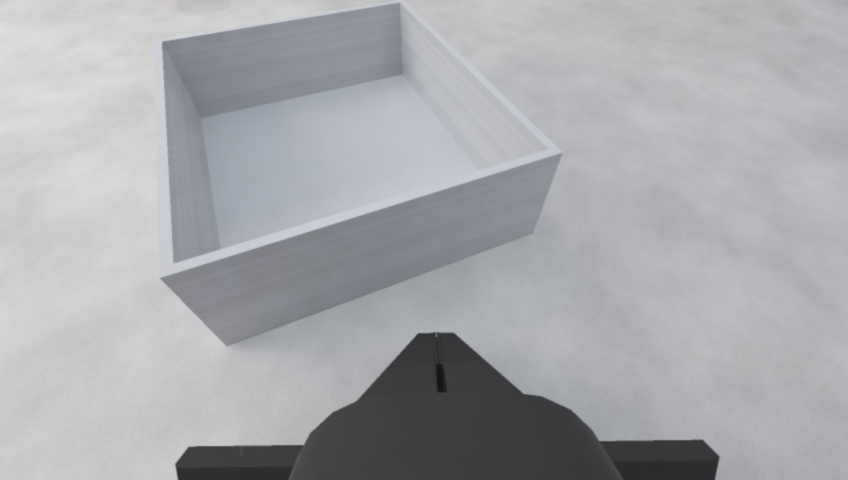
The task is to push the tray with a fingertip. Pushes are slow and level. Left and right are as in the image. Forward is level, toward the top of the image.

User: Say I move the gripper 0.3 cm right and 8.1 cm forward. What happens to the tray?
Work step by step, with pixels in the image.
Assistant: The push goes from (435, 351) to (439, 200).
In the image, it goes mostly up.
The center of mass is at (338, 145). Projected to the push's height, it's at (340, 158).
The push's line passes right of the center of mass.
Pushing up, right of the center of mass, turns it counterclockwise.
Answer: It slides, and turns counterclockwise by about 15° (seen from above).

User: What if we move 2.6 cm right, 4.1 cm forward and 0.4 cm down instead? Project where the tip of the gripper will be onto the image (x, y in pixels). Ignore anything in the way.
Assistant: (489, 269)

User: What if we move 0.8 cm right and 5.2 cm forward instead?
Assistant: (450, 244)
